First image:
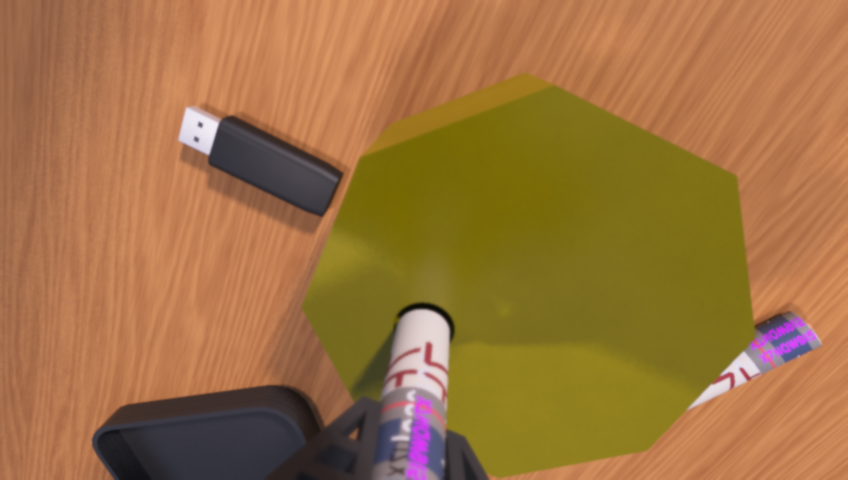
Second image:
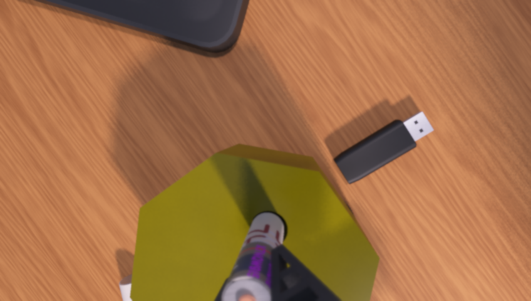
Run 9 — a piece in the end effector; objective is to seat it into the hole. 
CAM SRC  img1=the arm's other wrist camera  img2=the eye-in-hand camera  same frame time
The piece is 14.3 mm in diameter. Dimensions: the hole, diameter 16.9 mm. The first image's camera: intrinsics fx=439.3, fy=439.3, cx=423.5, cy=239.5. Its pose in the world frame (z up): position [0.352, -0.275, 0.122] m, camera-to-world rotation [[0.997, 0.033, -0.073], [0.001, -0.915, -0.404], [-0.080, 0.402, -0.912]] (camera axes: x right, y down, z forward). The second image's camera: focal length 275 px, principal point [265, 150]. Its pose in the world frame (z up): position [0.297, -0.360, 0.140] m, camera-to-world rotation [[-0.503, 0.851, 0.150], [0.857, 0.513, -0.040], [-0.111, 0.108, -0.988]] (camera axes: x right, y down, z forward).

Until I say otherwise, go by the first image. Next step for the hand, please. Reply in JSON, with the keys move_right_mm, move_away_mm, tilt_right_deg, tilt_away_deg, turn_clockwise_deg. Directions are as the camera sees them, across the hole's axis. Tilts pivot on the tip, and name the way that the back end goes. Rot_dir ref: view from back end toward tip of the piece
{"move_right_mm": 0.2, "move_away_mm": -0.7, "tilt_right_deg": 0, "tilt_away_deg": 0, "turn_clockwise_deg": 0}
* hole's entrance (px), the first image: [423, 328]
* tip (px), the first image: [422, 331]
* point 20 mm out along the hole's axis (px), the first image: [416, 380]
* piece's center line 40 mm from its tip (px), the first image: [406, 457]
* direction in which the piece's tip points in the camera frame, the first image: [0.08, -0.40, 0.91]
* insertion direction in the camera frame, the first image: [0.08, -0.40, 0.91]
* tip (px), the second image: [267, 228]
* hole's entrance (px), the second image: [268, 229]
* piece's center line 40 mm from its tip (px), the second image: [253, 280]
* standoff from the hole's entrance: 0.2 mm
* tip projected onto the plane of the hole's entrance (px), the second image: [267, 227]
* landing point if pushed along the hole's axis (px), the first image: [422, 331]
